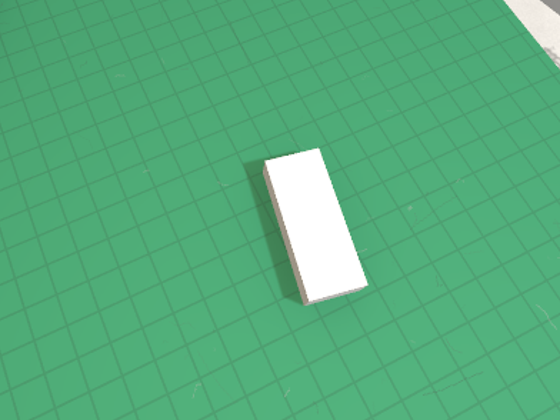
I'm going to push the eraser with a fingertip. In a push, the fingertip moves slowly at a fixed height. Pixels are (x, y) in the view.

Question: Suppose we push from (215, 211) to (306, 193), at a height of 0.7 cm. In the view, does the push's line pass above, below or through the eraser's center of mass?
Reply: Above it

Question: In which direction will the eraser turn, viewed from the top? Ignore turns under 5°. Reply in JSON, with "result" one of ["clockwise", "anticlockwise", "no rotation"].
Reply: {"result": "clockwise"}
